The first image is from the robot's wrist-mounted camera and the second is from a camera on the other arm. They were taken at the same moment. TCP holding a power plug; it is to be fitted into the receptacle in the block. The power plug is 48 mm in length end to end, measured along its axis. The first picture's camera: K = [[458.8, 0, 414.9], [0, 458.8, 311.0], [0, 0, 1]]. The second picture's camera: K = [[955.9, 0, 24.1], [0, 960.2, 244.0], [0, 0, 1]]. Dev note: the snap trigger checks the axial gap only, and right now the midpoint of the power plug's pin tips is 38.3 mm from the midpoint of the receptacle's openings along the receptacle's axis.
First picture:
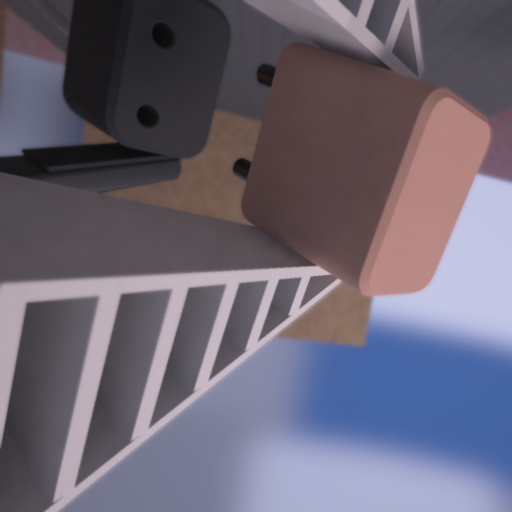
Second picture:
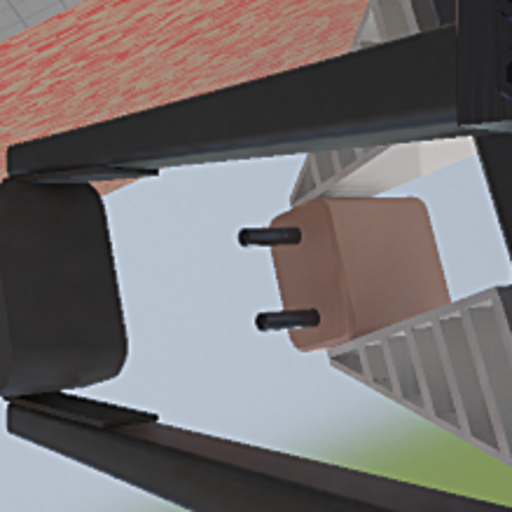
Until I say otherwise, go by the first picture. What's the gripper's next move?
It's lined up and straight, so slide it straight in.
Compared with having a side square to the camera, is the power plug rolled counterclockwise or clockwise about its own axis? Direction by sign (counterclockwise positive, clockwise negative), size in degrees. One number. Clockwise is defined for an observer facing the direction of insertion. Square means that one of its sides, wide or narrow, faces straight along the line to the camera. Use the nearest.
5.8
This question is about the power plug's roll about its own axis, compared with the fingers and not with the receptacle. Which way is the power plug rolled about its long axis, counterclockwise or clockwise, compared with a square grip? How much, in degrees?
counterclockwise, 2.2°
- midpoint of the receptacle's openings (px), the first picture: x=155, y=76
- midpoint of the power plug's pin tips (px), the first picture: x=251, y=122
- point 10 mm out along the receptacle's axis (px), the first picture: x=177, y=87
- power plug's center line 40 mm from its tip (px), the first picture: x=396, y=190
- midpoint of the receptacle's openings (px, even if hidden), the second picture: x=99, y=288
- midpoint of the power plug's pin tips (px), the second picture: x=250, y=279
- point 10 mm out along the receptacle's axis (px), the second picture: x=141, y=286
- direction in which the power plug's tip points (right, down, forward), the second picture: [-0.90, 0.03, -0.44]
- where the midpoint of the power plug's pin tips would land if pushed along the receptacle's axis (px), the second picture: x=99, y=287
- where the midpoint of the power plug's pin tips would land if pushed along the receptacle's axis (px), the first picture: x=156, y=76
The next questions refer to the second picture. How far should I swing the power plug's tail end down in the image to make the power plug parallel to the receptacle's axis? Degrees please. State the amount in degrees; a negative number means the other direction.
0.2
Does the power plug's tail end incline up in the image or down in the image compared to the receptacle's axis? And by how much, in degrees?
up, 0.2°
